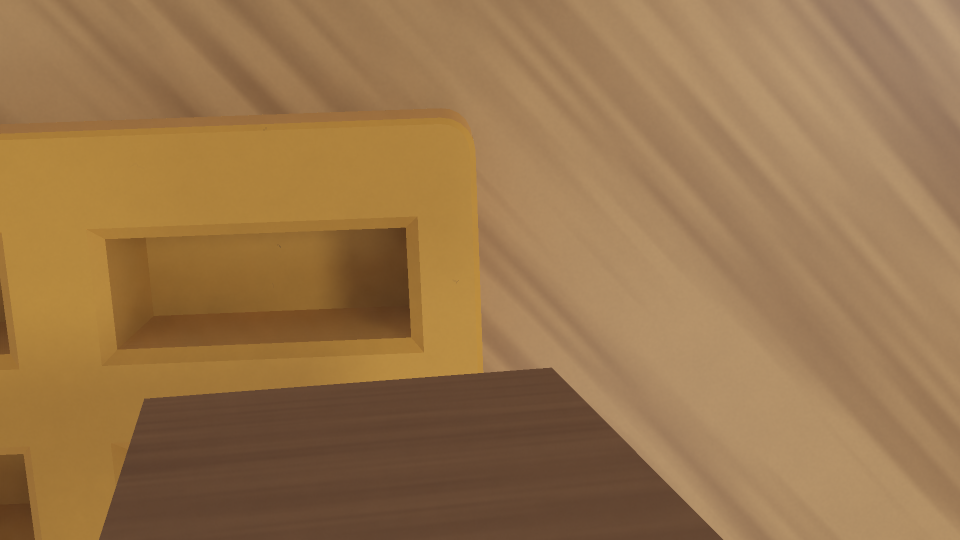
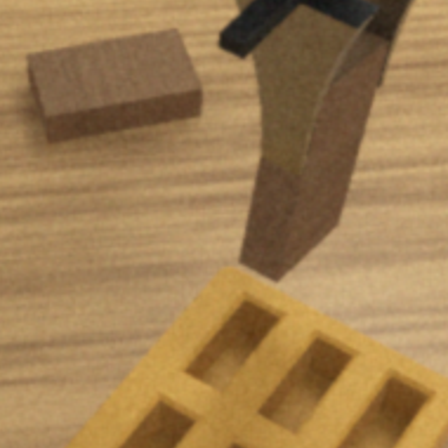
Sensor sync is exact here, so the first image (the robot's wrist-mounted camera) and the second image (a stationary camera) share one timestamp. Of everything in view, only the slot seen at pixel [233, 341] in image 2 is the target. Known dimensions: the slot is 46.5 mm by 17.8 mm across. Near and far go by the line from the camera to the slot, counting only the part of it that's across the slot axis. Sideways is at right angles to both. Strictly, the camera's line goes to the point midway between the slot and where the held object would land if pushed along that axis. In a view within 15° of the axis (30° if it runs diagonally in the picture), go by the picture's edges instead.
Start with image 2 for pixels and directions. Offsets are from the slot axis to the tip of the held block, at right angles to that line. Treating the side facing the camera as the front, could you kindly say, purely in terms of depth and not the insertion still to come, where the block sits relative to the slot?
Behind it
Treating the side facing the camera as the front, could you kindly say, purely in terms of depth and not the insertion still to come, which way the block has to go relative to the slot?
Toward the front
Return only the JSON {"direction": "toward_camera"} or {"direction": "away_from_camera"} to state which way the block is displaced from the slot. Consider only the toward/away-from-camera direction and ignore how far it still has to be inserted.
{"direction": "away_from_camera"}
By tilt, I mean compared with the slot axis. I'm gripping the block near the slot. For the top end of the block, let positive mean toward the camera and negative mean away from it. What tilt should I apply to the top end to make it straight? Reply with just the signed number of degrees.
10
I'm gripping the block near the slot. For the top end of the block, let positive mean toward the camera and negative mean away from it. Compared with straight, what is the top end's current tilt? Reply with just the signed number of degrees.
-10
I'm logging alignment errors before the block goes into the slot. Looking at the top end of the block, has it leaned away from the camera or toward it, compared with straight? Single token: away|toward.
away
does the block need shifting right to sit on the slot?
no
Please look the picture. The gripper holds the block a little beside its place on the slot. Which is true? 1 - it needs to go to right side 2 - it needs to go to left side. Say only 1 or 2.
2
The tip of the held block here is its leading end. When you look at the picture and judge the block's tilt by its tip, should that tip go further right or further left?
The tip should go further right.
